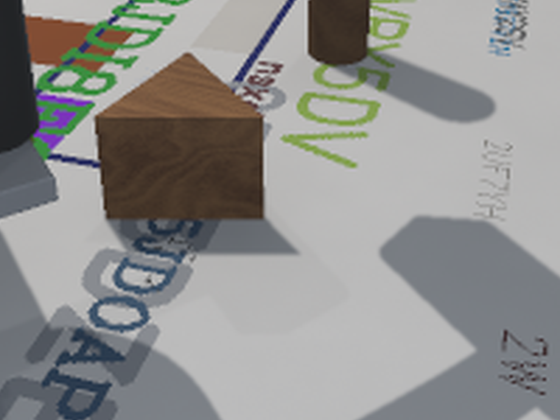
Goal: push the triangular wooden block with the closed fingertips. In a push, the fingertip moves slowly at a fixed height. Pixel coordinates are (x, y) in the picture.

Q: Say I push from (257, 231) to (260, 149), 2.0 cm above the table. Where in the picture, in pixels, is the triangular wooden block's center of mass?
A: (184, 144)

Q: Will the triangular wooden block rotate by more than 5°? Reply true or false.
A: true
